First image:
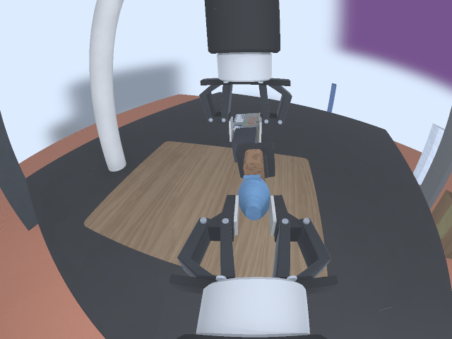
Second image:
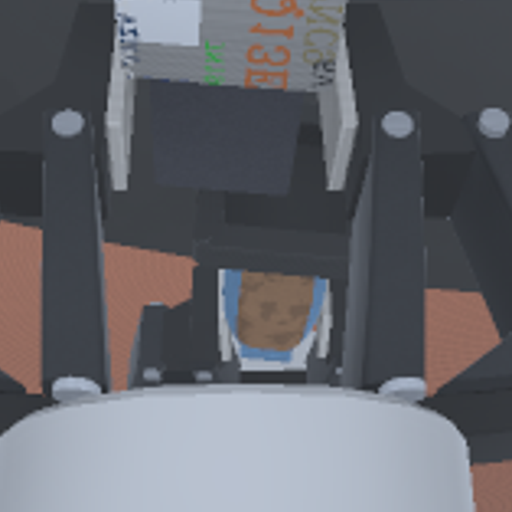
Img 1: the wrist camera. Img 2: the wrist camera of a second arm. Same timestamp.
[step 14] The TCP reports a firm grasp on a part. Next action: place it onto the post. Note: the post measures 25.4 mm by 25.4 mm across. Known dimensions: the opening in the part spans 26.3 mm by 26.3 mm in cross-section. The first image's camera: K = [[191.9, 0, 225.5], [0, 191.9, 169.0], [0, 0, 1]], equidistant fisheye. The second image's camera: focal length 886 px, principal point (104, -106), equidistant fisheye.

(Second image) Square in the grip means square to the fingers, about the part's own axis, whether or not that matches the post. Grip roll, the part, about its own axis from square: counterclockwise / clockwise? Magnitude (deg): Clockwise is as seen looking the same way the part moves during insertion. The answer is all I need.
7 degrees counterclockwise
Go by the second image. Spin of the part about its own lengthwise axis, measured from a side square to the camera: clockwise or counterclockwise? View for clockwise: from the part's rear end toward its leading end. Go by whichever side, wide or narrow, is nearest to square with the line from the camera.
Clockwise
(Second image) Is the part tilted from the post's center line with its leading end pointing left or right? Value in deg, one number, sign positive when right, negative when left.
-1
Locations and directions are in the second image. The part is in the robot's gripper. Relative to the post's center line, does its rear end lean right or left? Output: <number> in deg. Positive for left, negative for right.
-1
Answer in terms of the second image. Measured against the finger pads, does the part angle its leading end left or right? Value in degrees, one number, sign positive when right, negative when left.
4
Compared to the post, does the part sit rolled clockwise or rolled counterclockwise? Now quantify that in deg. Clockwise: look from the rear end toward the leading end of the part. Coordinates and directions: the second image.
1 degree counterclockwise
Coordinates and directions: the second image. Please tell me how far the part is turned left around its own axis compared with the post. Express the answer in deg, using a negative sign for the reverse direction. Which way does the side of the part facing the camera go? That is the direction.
1
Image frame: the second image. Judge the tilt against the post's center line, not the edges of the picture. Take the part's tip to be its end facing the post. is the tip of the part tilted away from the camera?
no
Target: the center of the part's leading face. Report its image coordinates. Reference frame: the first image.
(256, 157)
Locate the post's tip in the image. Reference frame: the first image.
(244, 152)
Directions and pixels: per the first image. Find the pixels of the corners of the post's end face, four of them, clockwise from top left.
(231, 143), (254, 142), (256, 161), (234, 162)
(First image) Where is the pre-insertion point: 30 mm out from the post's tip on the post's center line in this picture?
(241, 169)
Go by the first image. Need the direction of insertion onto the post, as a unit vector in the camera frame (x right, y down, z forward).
[0.17, -0.62, 0.77]
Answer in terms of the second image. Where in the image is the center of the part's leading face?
(291, 174)
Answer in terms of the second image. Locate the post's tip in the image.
(227, 136)
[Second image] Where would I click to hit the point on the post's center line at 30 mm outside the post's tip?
(222, 212)
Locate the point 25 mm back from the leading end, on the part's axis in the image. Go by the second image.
(283, 228)
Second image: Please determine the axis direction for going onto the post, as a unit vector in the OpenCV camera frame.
[-0.07, -0.77, -0.63]
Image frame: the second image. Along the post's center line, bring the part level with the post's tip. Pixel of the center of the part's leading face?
(296, 143)
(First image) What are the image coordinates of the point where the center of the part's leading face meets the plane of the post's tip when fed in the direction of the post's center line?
(256, 152)
